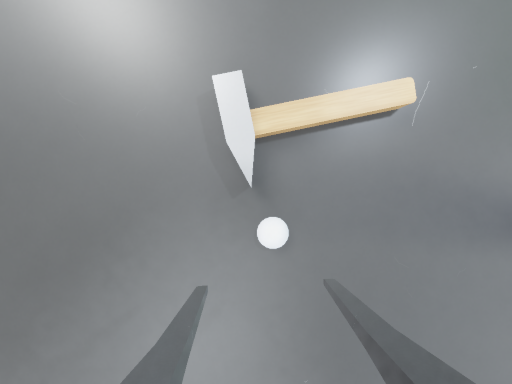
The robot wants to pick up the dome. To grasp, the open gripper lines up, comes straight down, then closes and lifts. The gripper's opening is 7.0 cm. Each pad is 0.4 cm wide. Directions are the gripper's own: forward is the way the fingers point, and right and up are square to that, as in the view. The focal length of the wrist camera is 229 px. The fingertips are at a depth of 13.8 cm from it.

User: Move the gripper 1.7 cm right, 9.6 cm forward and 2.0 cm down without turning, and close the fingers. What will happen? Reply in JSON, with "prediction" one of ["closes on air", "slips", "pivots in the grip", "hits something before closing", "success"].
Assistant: {"prediction": "closes on air"}
